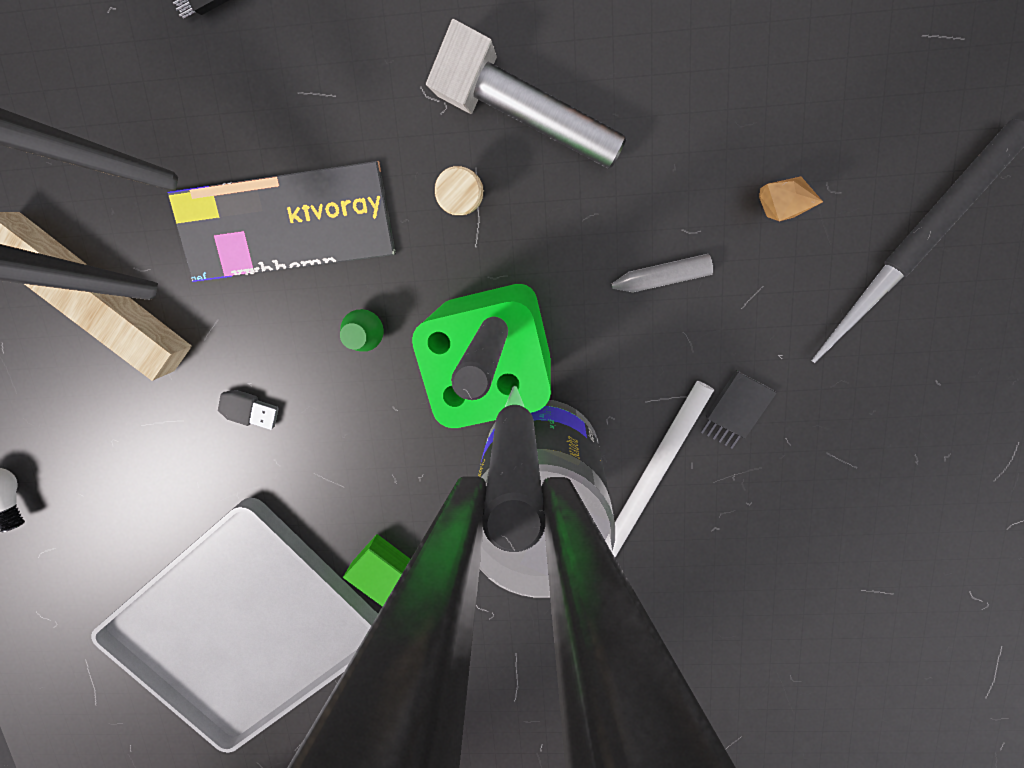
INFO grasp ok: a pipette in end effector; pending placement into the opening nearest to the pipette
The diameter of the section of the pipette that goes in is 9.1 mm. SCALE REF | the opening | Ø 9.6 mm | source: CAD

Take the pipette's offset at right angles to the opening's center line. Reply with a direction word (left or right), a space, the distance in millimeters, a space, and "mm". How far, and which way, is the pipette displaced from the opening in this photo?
right 2.9 mm
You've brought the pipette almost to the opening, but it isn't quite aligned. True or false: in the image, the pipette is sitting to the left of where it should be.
False
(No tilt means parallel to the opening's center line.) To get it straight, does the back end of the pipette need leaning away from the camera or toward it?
Away from the camera
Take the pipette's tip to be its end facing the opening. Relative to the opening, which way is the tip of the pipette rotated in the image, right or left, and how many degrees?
Left, 2 degrees
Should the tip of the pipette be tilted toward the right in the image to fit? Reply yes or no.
yes
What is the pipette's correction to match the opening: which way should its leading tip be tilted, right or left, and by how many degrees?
Right, 2 degrees
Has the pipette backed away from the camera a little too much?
No
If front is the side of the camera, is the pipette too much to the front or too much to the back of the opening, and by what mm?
Too much to the front, 3.1 mm.
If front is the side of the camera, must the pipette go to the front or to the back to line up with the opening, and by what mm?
To the back, 3.1 mm.
